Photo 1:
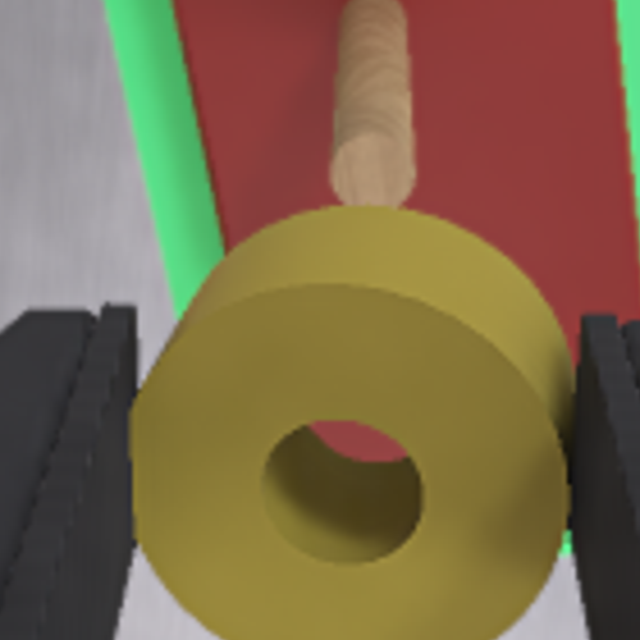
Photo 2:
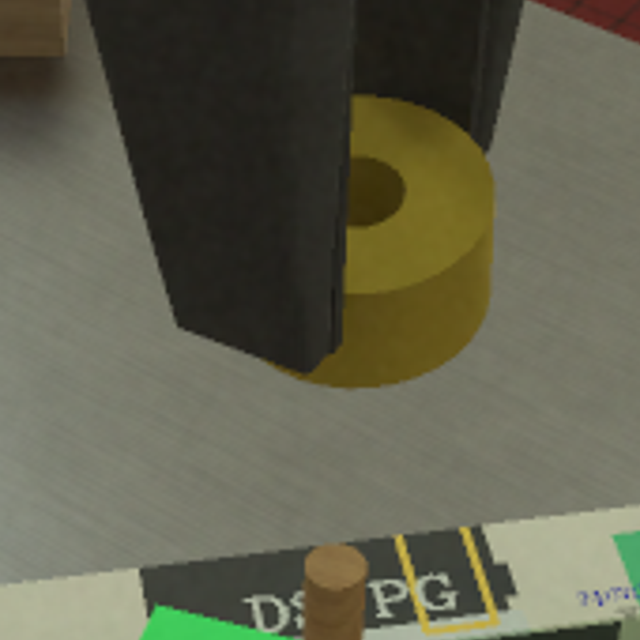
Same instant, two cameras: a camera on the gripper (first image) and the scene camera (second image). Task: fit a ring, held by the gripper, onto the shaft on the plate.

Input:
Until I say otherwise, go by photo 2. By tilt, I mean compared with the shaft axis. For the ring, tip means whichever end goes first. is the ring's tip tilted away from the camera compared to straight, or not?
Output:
yes

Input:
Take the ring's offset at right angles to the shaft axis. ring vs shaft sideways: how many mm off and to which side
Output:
1.0 mm, right

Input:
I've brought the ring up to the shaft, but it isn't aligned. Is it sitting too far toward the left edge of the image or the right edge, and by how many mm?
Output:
The right edge, 1.0 mm

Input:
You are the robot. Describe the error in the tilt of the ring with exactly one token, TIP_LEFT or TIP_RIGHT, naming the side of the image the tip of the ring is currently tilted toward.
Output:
TIP_RIGHT
